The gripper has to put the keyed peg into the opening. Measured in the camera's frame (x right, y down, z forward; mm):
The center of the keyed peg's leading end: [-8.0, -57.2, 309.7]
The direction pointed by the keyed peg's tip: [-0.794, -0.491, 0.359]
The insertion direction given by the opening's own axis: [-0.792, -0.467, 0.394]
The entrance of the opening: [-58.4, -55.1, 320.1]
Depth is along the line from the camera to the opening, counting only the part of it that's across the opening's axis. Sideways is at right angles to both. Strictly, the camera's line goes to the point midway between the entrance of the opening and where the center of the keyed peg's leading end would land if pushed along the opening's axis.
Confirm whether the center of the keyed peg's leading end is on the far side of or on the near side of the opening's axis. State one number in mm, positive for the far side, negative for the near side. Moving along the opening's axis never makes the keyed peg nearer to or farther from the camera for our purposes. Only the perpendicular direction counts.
10.3

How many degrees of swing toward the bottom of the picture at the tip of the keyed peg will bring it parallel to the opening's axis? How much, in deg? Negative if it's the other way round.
1.4

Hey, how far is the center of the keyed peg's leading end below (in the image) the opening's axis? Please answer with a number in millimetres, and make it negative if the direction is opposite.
-26.4

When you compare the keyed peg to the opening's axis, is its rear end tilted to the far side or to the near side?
far side
